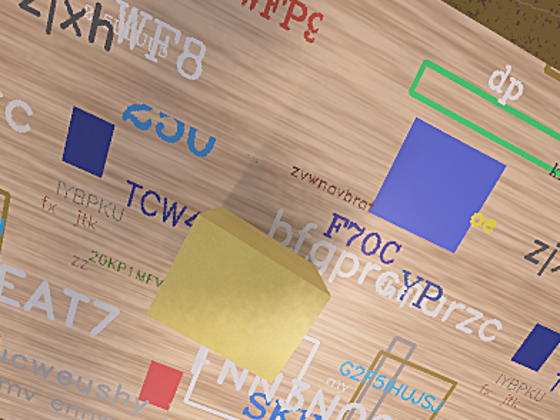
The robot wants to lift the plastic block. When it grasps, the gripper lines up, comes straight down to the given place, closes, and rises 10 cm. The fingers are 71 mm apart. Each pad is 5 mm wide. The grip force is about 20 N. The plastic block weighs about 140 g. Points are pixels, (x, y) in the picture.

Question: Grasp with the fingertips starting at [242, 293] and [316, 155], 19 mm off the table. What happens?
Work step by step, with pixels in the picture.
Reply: Way in: a finger hits the plastic block at [237, 325].
Answer: A finger hits the plastic block on the way in.
